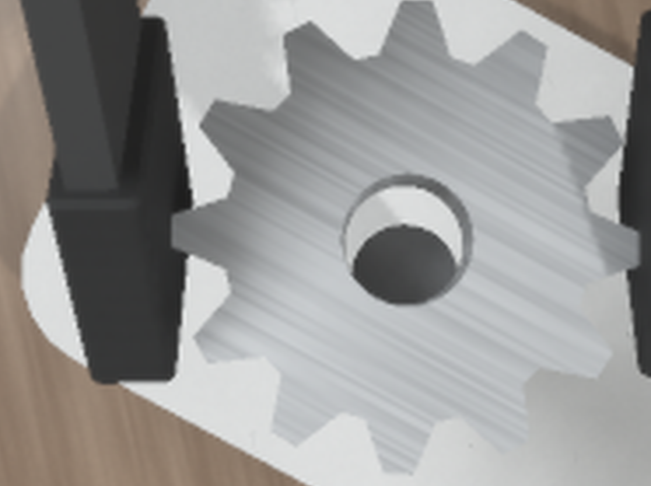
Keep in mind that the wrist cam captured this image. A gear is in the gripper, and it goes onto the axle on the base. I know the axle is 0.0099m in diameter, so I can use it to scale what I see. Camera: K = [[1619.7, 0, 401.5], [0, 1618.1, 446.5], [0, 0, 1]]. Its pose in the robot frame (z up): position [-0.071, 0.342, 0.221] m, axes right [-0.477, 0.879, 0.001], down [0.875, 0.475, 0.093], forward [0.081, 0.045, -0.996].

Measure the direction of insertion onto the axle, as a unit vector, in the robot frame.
[0.00, 0.00, -1.00]

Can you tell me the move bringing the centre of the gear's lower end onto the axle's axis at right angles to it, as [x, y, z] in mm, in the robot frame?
[2.6, 1.5, 0.0]

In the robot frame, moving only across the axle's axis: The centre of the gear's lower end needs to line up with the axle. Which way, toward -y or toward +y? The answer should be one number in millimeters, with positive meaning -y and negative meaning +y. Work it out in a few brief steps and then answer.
Move to the right ≈ 0.1 mm, along [-0.48, 0.88, 0.00]
Move toward the bottom of the picture ≈ 3.0 mm, along [0.88, 0.48, 0.00]
y: 0.1 × 0.88 + 3.0 × 0.48 = 1.5 mm
Answer: -1.5

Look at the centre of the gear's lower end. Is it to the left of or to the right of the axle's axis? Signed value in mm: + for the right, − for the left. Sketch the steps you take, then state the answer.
Bottom at x=403, y=245, axle at x=404, y=278
Gap along the axis ≈ 0.5 mm
Pushed straight on, it lands at x=403, y=246
Its miss has a component of 0.9 px to the left
Scale that way ≈ 10.99 px/mm
Offset = 0.9 / 10.99 = 0.1 mm
Answer: -0.1

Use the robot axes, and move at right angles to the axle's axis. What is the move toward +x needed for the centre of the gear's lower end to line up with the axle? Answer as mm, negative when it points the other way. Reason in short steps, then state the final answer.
Move to the right ≈ 0.1 mm, along [-0.48, 0.88, 0.00]
Move toward the bottom of the picture ≈ 3.0 mm, along [0.88, 0.48, 0.00]
x: 0.1 × -0.48 + 3.0 × 0.88 = 2.6 mm
Answer: 2.6

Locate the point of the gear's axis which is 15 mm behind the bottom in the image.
x=407, y=240

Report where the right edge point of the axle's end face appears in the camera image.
x=458, y=278

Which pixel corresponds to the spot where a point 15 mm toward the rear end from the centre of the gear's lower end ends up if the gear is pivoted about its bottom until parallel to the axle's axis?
x=403, y=240
